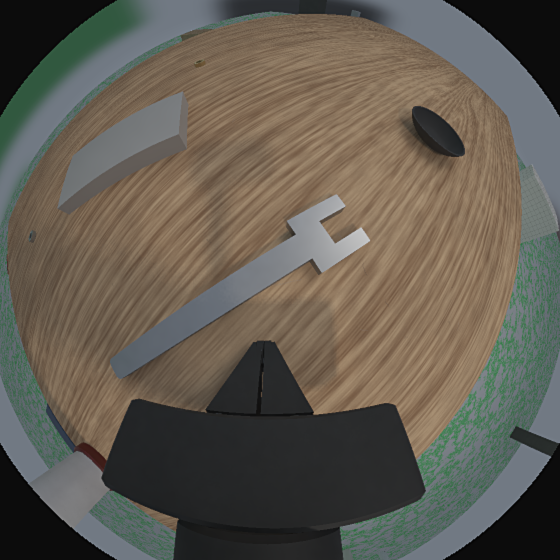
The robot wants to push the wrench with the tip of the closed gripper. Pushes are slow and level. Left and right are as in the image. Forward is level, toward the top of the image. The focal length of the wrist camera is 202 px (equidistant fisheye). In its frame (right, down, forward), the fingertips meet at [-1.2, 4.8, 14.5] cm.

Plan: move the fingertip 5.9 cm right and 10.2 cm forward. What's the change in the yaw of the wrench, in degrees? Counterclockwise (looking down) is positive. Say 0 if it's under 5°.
14
